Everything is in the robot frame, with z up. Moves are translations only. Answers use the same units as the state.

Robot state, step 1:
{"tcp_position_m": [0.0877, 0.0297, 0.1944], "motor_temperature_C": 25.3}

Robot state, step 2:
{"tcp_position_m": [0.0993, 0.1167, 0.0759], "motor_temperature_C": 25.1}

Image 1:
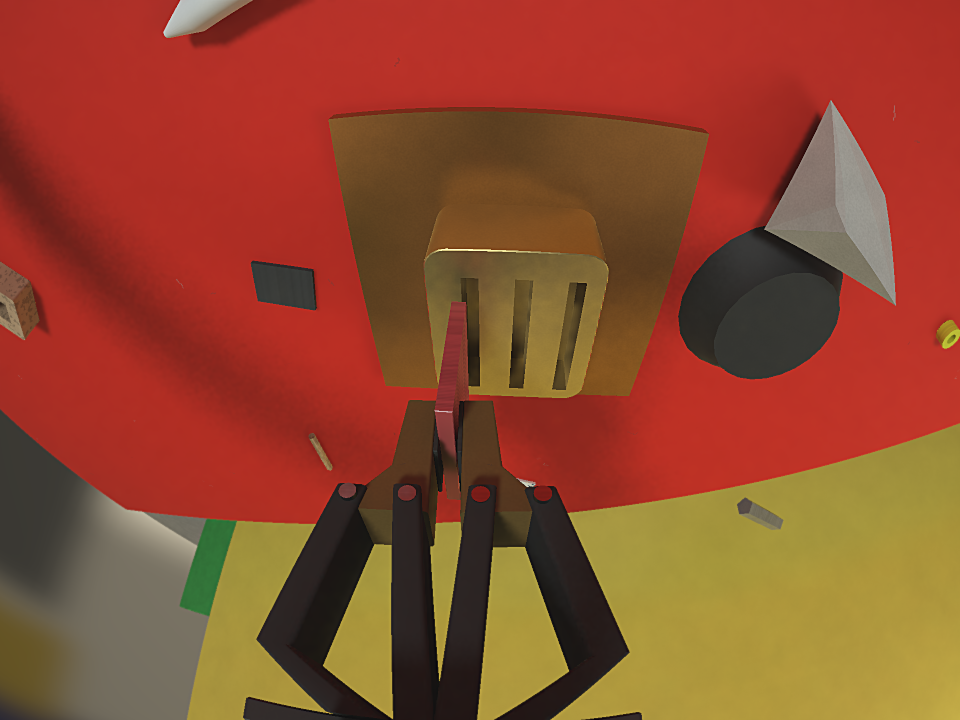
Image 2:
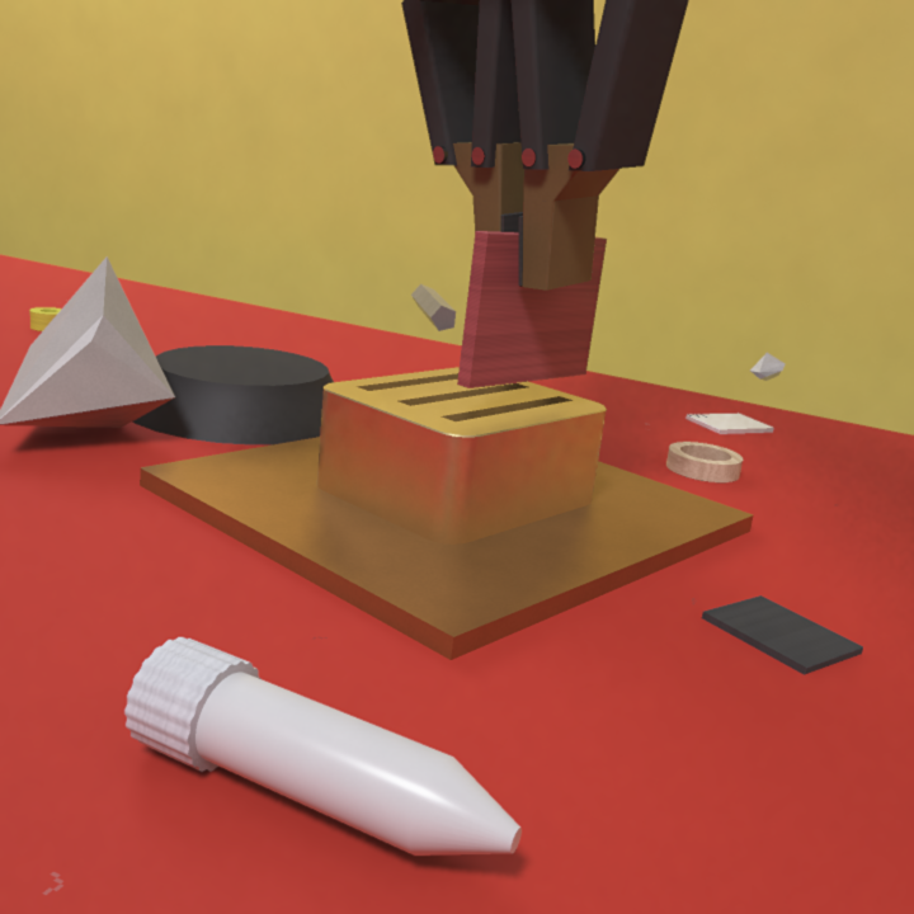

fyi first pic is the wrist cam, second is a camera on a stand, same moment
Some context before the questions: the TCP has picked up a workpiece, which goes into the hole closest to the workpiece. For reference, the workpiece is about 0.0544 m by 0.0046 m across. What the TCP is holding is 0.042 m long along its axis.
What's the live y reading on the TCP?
0.1167 m
